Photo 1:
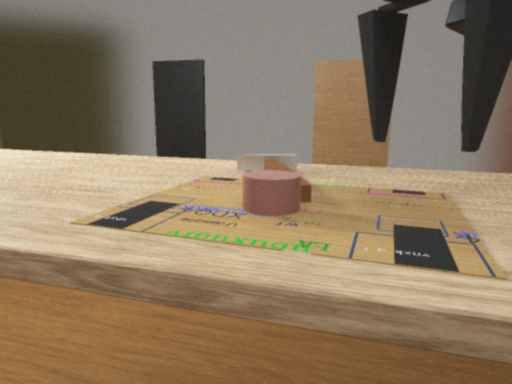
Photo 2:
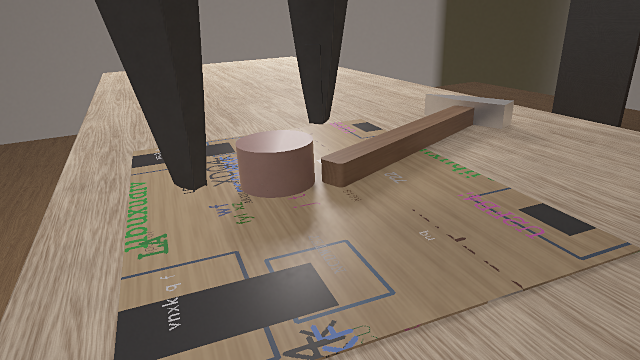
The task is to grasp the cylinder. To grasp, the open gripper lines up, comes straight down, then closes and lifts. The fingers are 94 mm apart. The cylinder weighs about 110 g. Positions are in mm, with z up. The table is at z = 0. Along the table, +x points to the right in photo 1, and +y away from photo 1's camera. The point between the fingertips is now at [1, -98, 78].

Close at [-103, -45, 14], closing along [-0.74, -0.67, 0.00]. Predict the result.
A finger catches its edge, and pushes it aside.
